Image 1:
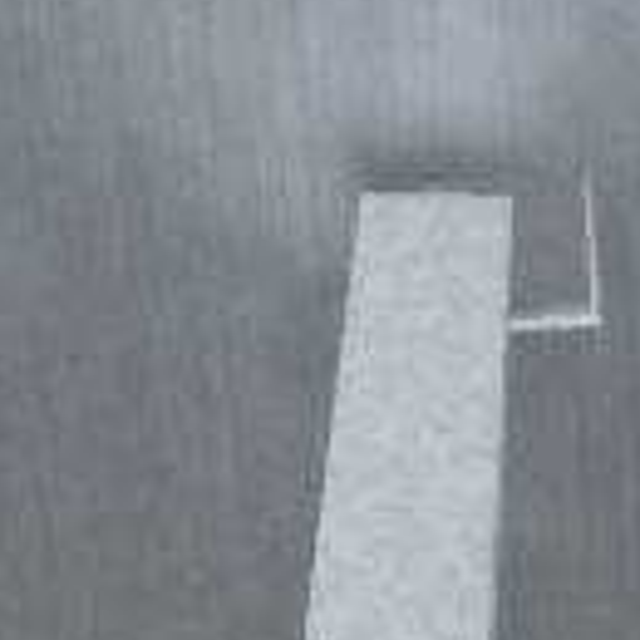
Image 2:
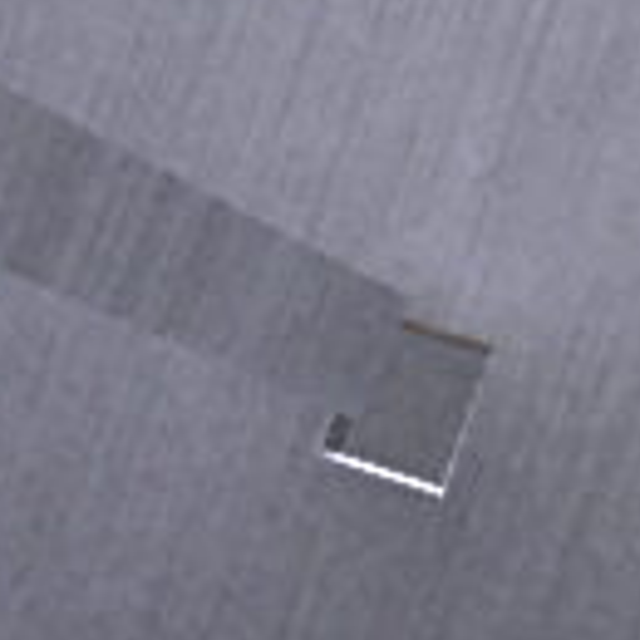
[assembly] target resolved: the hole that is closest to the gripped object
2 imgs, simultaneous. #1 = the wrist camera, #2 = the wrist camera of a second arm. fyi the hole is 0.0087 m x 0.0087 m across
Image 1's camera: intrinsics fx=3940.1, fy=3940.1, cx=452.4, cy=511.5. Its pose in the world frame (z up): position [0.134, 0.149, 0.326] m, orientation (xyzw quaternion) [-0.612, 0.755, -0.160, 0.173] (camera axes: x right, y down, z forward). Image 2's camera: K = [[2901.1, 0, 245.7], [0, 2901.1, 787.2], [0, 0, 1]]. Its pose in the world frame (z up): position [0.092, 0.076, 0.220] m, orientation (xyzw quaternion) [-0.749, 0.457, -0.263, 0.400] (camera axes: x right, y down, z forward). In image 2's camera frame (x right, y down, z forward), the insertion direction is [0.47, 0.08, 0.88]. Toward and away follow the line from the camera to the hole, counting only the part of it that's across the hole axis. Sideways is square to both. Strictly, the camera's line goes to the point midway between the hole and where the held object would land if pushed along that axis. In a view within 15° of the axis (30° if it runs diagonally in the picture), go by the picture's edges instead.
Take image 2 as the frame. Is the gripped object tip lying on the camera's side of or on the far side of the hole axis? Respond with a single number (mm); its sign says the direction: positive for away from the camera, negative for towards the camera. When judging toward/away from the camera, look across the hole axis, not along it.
3.8
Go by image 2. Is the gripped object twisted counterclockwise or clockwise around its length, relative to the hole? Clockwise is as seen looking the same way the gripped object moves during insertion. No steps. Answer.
Clockwise
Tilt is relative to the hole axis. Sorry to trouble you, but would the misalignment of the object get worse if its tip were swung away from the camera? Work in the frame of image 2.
No
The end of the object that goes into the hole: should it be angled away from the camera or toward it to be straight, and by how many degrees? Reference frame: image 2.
Away from the camera, 2°
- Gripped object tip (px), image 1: [436, 261]
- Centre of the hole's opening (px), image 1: [506, 252]
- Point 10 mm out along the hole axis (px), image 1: [509, 341]
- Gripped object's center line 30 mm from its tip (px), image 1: [410, 564]
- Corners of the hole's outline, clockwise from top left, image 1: [419, 185], [583, 174], [592, 318], [432, 329]
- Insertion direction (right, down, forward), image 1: [0.00, -0.51, 0.86]
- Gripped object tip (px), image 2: [332, 338]
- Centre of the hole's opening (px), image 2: [402, 399]
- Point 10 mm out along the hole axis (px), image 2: [329, 364]
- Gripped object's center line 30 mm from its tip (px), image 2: [52, 206]
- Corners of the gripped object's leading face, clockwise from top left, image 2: [307, 257], [410, 298], [358, 421], [256, 378]
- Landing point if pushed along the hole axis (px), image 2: [363, 354]
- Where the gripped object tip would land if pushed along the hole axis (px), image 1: [437, 225]
